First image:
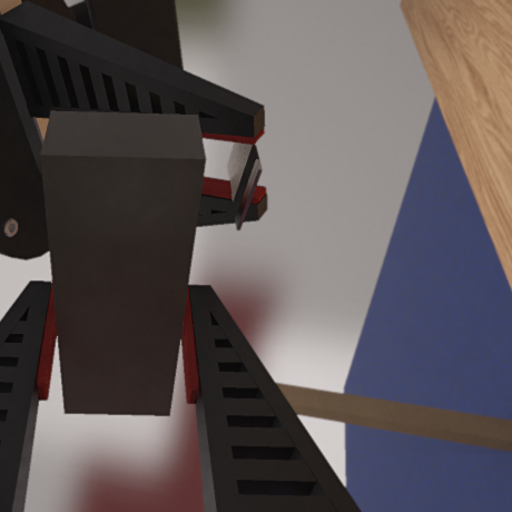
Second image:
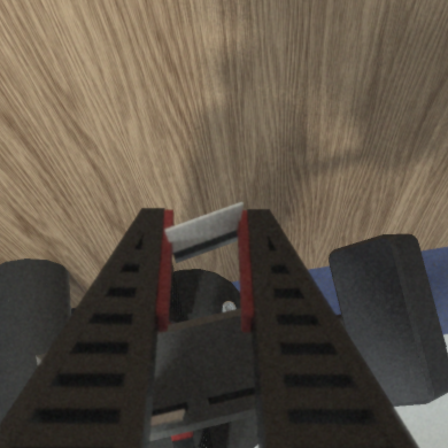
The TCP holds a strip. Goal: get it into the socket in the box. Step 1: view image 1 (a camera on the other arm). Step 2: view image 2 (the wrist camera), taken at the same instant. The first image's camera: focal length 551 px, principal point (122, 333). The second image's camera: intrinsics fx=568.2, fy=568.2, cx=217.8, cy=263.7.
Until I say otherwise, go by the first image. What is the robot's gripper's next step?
Swing the strip's rear end 2 deg left, pivoting on its tip. Roll it 7 deg clockwise, as seen from its rear end. Move the strip 31.0 mm left and 5.6 mm towards the camera. Then guide it straight in.

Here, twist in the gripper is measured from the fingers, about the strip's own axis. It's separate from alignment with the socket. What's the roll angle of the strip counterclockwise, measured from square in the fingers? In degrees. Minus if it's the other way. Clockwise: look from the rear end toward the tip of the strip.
+21
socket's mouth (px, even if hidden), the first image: (87, 212)
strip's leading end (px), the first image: (248, 201)
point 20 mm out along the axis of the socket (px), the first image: (93, 159)
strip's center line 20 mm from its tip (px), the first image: (239, 152)
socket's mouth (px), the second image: (241, 393)
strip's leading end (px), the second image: (206, 250)
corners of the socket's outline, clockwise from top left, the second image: (207, 398), (273, 382), (275, 389), (209, 405)
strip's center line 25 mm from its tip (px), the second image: (204, 219)
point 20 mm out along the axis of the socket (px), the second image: (248, 401)
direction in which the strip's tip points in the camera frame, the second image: [-0.01, 0.19, 0.98]
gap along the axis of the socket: 6.3 mm
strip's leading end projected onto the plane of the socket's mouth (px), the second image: (205, 255)
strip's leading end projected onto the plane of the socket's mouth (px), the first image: (253, 219)

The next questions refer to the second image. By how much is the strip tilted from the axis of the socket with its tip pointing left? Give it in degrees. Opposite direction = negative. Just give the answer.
-1

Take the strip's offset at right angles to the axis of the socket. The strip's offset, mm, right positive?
-7.8 mm

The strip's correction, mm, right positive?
7.8 mm
